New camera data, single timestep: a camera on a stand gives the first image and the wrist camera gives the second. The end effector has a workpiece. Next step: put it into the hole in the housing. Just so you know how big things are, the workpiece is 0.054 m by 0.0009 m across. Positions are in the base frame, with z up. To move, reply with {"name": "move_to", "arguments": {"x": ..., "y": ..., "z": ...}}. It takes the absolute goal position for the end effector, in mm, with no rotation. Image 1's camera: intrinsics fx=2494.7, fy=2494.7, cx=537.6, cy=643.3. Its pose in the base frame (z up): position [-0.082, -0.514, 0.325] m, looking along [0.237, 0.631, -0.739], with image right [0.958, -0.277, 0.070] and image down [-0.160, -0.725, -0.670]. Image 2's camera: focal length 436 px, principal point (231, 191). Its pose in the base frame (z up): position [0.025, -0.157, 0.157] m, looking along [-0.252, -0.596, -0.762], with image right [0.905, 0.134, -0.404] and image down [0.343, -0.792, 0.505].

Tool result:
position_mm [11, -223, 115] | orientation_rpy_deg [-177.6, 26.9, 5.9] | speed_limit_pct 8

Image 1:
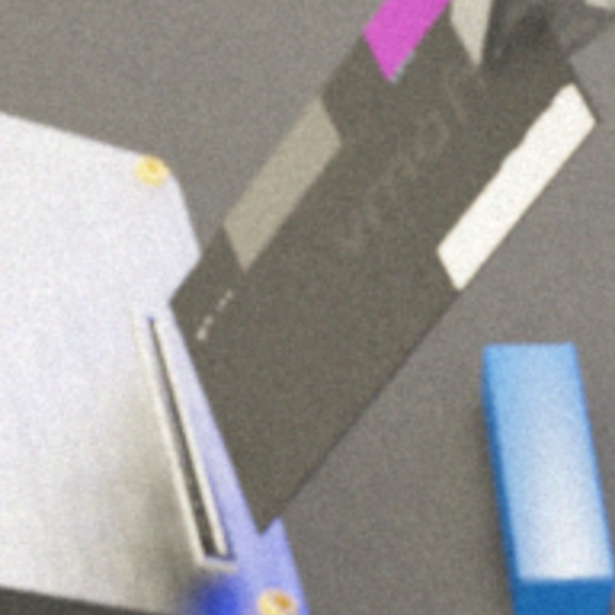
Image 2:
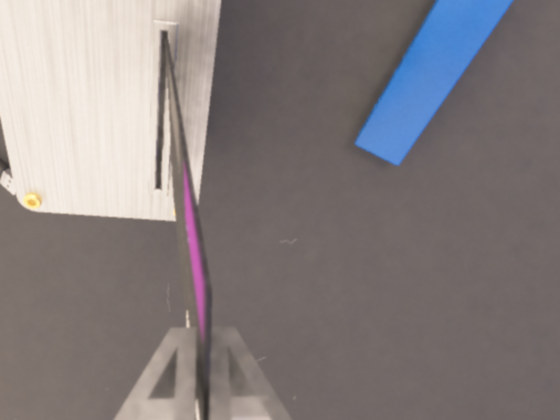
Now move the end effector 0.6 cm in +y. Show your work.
Now at [11, -223, 115]
Move by [0, 6, 0]
x: 11 + 0 = 11
y: -223 + 6 = -217
z: 115 + 0 = 115
=> {"name": "move_to", "arguments": {"x": 11, "y": -217, "z": 115}}
